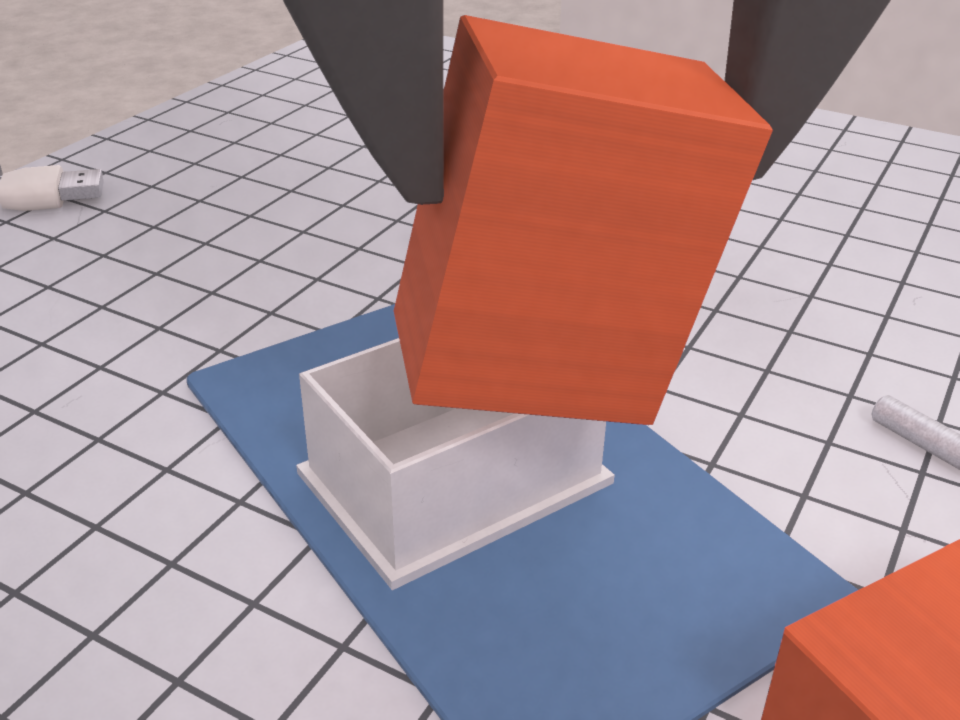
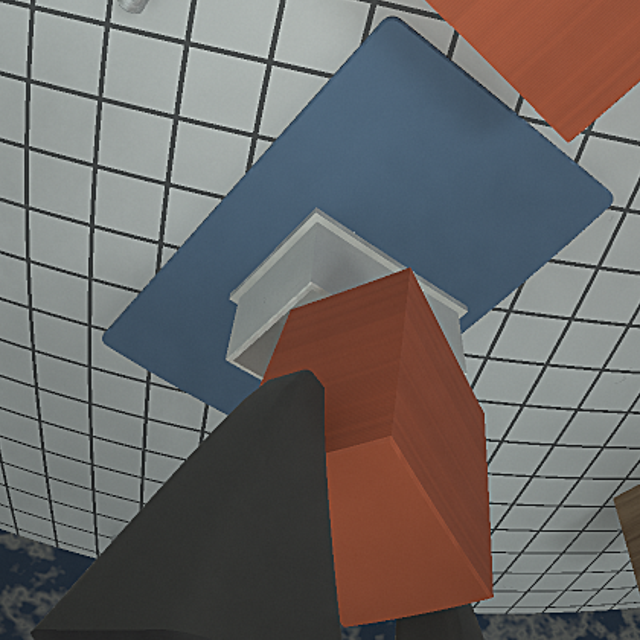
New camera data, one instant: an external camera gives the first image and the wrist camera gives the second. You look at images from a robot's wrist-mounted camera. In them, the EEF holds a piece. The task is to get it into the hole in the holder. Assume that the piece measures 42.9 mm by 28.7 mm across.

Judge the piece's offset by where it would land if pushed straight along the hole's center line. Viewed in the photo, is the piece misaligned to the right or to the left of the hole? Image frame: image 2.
Right
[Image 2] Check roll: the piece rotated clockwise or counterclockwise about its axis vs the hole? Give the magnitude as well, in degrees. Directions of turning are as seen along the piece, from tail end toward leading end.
Clockwise, 24°
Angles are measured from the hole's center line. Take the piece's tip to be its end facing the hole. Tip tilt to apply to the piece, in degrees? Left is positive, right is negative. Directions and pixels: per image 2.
+6°
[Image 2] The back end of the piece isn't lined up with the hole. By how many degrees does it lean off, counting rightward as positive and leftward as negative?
-6°
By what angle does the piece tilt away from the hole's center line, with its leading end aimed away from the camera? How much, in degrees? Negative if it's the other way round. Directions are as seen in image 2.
12
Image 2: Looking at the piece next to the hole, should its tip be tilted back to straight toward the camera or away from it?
Its tip should be tilted back toward the camera.
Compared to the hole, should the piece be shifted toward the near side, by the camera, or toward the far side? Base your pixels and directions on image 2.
Toward the far side, 15.2 mm.
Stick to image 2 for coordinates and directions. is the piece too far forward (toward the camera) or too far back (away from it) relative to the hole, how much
too far forward, 15.2 mm
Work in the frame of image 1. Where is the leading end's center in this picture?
(518, 368)
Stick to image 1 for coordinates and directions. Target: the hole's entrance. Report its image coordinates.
(454, 375)
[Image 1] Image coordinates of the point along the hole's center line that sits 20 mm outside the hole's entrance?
(454, 288)
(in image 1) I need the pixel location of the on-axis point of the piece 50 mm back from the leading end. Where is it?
(600, 105)
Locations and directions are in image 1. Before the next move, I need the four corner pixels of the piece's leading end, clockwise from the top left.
(396, 315), (605, 338), (648, 425), (414, 404)
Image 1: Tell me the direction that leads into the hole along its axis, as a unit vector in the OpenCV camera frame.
[-0.01, 0.82, 0.57]
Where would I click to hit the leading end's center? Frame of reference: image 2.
(390, 363)
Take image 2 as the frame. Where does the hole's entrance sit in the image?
(346, 371)
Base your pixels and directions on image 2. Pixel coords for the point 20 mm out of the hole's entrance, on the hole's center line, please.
(344, 432)
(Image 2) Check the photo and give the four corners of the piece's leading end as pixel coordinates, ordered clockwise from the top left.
(294, 309), (409, 268), (481, 411), (373, 443)
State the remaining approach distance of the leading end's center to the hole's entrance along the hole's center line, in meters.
0.0118 m
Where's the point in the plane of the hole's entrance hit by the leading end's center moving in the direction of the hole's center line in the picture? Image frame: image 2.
(389, 328)
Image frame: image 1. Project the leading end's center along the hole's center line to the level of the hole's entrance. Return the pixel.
(516, 420)
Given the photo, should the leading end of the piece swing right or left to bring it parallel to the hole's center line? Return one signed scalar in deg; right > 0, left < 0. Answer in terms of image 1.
13
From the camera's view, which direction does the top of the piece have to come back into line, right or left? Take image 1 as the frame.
Left
